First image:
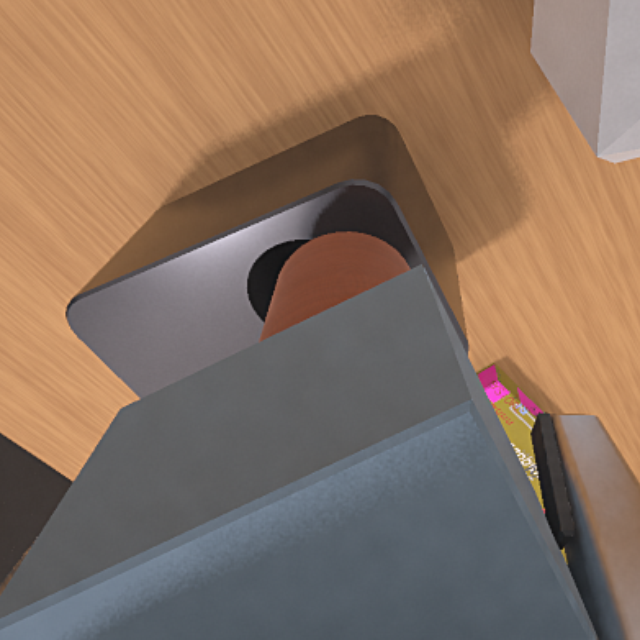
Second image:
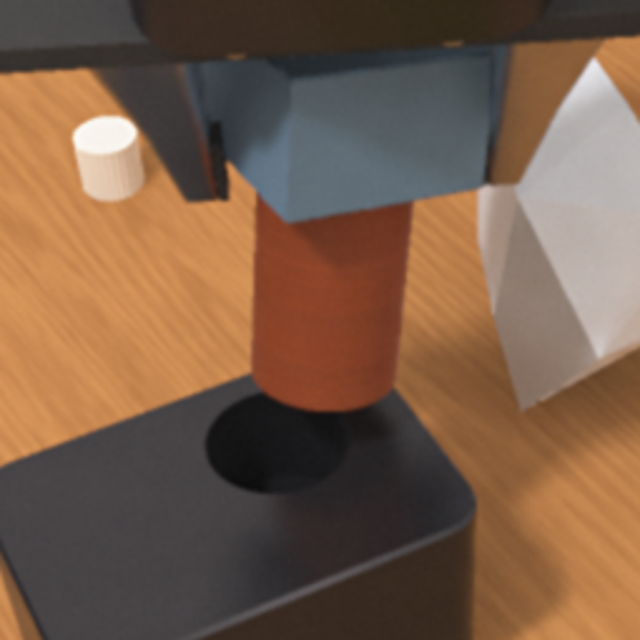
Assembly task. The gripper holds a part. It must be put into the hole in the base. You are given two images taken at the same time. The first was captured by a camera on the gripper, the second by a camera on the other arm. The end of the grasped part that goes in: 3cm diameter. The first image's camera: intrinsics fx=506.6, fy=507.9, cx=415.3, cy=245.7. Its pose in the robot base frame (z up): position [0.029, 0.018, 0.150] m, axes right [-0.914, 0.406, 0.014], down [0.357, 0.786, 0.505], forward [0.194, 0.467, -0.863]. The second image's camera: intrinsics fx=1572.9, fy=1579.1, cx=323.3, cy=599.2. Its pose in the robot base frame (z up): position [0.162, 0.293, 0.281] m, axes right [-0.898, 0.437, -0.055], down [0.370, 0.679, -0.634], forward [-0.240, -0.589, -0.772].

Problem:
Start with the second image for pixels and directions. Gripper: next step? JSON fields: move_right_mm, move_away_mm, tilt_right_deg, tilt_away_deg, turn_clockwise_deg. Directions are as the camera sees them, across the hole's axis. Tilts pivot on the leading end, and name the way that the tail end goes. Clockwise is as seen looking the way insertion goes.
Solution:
{"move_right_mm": -10.8, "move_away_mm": -7.0, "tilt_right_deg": -7, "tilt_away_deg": -10, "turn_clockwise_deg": 0}
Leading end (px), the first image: (347, 297)
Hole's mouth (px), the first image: (310, 293)
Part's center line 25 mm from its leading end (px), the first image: (347, 363)
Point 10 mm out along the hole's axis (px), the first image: (303, 320)
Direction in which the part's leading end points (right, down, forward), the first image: [-0.13, -0.35, 0.93]
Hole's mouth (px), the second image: (277, 440)
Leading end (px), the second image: (323, 369)
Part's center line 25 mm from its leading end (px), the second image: (330, 259)
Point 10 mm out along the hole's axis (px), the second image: (273, 405)
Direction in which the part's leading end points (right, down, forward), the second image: [-0.05, 0.76, 0.65]
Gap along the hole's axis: 12.0 mm
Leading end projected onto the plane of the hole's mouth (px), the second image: (327, 412)
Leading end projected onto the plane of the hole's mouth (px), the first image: (352, 267)
